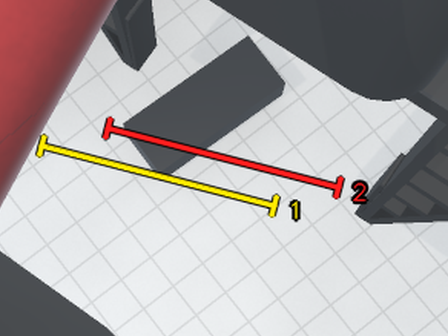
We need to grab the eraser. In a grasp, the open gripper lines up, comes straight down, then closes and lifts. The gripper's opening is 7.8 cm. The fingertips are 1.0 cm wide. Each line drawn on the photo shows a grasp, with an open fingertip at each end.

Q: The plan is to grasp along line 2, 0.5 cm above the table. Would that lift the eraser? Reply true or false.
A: true
